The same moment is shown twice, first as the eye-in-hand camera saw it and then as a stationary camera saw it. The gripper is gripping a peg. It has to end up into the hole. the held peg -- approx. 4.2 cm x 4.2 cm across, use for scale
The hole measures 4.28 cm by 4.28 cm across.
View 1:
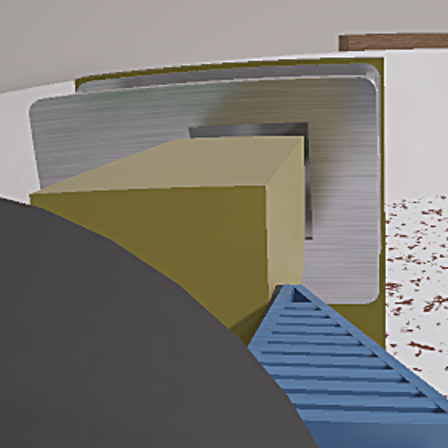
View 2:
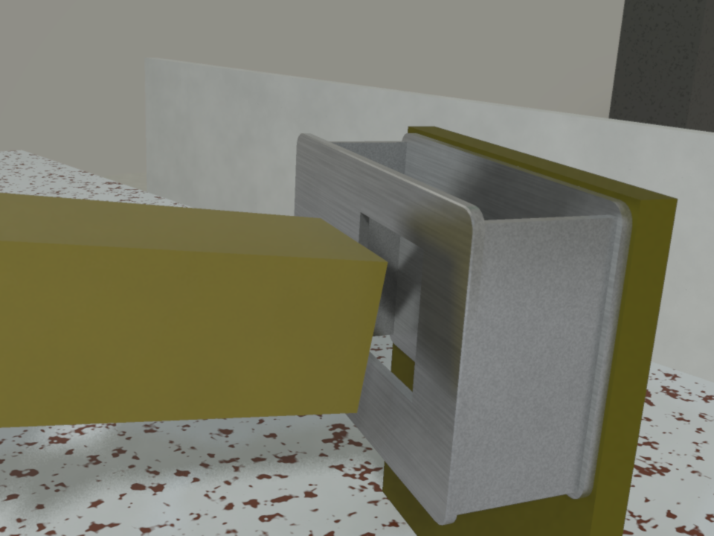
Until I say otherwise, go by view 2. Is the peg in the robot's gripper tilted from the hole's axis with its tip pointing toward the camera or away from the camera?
Away
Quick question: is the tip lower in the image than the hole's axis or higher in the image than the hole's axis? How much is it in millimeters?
Lower, 1.2 mm
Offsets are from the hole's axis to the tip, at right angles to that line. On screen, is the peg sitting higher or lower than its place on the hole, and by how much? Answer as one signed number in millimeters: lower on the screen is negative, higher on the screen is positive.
-1.2 mm
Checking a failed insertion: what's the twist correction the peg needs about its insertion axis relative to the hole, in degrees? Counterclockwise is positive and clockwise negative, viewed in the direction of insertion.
2°
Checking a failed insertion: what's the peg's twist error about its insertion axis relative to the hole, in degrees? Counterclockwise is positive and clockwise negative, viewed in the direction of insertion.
-2°
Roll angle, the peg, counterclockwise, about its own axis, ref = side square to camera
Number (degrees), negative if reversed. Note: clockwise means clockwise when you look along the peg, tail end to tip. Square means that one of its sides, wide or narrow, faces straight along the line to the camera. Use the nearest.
-20
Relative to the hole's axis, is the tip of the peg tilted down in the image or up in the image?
Down
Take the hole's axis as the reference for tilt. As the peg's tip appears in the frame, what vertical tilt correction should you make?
Tip tilted up
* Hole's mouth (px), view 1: (249, 183)
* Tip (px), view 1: (241, 199)
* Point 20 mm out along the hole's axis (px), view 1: (237, 201)
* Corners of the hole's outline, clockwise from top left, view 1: (186, 127), (307, 122), (313, 240), (198, 242)
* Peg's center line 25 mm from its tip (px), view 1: (229, 213)
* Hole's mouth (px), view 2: (384, 302)
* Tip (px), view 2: (337, 310)
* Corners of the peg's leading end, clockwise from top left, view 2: (320, 218), (387, 262), (357, 413), (296, 350)
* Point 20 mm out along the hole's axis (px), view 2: (318, 307)
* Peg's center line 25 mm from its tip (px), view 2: (254, 308)
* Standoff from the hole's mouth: 14.2 mm
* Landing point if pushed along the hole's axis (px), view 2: (384, 306)
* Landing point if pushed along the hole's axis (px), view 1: (250, 187)
